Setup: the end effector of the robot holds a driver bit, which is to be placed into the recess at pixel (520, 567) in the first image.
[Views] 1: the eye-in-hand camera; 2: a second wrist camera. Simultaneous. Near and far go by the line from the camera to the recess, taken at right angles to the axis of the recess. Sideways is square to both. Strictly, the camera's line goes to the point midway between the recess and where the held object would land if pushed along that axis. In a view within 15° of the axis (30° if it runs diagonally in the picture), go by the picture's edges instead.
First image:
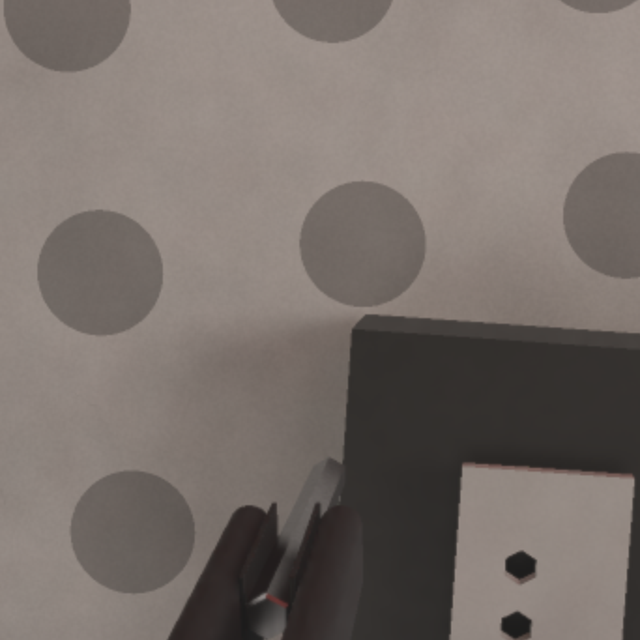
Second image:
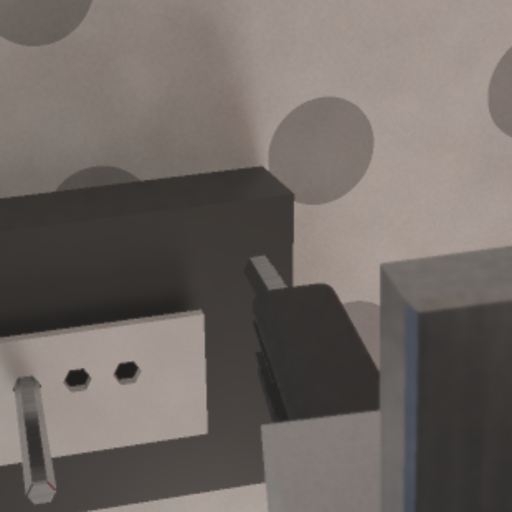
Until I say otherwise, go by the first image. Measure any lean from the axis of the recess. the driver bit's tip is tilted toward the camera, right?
yes
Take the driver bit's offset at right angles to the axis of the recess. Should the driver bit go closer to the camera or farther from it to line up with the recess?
Farther
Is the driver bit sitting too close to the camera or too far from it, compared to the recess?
Too close
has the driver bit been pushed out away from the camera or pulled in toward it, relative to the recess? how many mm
pulled in toward the camera, 19 mm
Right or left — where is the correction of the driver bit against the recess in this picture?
Right
